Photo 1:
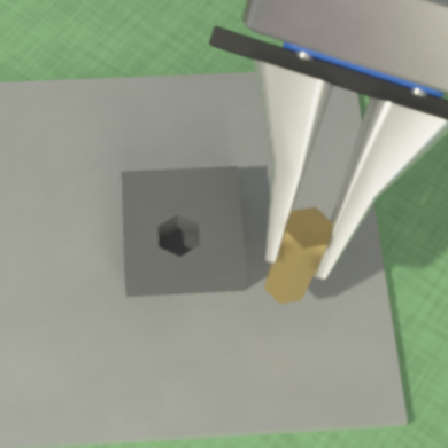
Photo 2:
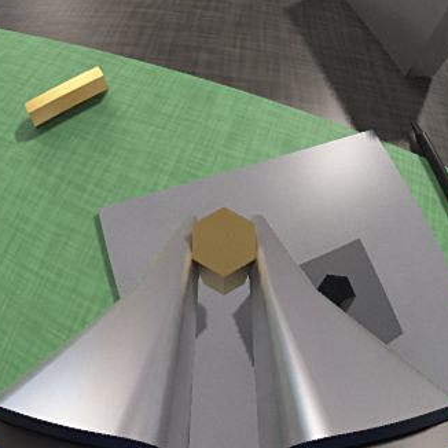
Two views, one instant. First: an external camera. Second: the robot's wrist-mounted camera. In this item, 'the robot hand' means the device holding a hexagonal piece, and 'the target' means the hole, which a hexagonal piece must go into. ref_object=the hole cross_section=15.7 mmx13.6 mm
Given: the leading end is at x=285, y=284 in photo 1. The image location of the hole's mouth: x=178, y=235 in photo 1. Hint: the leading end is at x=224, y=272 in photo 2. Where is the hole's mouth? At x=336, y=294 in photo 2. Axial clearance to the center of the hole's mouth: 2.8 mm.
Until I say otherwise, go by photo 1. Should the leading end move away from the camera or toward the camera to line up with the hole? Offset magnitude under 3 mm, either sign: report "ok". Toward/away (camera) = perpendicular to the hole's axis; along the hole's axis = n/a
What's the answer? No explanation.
away
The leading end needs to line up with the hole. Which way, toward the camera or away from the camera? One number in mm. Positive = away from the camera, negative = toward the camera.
+15.5
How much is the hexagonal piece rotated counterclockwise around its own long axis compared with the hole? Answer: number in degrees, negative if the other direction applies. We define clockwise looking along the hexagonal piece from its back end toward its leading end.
-20
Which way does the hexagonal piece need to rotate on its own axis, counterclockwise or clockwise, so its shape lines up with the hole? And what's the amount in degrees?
counterclockwise, 20°
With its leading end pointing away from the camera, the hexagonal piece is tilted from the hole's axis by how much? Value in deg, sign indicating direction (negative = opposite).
-1
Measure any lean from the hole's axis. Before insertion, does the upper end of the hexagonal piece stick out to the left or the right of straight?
right
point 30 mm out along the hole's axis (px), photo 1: x=178, y=192
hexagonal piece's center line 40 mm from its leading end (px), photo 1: x=309, y=228
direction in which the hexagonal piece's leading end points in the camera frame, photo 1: [-0.13, 0.52, 0.85]
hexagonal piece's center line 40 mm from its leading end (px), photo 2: x=224, y=241
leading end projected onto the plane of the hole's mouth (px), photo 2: x=223, y=274
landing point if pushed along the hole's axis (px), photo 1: x=284, y=288
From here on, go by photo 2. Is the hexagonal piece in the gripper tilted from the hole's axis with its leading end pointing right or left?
right
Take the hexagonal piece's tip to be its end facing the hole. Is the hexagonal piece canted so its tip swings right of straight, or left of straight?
Right
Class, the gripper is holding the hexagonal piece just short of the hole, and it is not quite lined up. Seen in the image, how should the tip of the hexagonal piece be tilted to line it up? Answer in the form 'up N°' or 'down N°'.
down 2°
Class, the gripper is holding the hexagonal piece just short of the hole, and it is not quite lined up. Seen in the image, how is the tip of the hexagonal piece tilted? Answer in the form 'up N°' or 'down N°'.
up 2°
